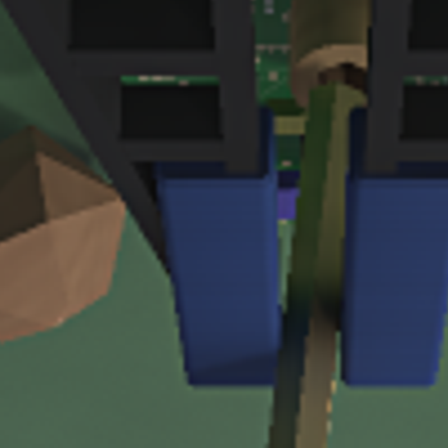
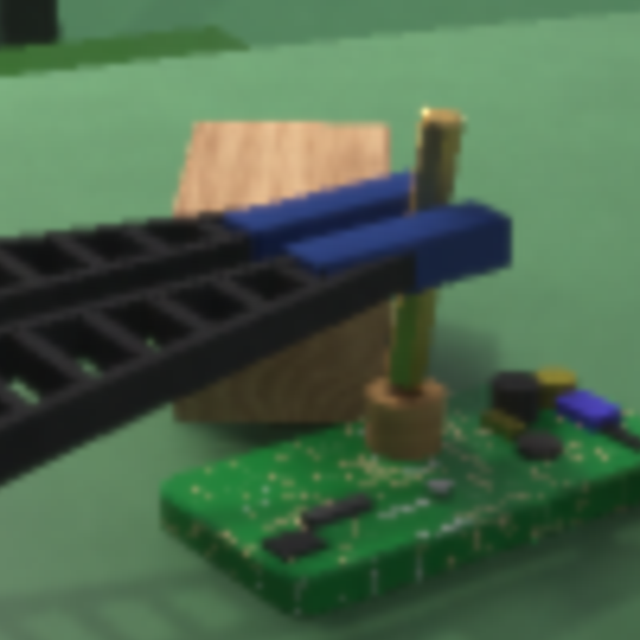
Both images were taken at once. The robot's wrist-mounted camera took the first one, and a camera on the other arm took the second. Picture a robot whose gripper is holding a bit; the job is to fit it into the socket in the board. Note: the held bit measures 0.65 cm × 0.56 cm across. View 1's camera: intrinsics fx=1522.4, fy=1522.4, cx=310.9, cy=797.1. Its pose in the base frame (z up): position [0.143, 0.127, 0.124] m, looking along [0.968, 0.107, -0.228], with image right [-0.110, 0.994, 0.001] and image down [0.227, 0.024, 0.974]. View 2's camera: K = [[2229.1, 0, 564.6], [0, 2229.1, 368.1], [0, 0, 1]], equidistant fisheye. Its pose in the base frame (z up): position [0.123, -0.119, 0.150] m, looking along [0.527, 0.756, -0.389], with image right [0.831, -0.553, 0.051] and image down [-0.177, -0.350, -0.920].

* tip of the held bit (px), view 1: [337, 98]
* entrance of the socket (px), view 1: [345, 83]
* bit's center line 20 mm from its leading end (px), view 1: [316, 276]
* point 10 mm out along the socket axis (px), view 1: [346, 168]
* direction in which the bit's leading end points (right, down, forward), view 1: [0.11, -0.98, 0.18]
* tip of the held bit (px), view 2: [404, 380]
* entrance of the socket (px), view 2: [405, 391]
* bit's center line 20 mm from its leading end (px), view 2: [422, 258]
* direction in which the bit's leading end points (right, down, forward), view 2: [-0.16, 0.89, 0.43]
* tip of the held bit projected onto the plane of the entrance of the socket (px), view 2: [404, 394]
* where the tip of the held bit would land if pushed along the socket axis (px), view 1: [337, 77]
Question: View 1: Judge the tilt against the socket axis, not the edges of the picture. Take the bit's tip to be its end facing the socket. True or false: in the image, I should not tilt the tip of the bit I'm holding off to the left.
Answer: False
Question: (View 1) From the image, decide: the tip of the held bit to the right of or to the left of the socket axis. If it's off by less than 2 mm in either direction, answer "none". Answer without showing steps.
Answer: none
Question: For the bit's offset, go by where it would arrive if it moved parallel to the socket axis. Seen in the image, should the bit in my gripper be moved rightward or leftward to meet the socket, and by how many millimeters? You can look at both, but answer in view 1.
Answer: Rightward, 1 mm
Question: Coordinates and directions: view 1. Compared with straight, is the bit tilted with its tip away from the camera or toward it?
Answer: It's tilted with its tip toward the camera.
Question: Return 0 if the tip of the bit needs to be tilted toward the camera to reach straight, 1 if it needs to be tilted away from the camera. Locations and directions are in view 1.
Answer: 1
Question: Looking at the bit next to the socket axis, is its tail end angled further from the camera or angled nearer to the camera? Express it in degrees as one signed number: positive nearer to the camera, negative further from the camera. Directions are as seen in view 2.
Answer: +3
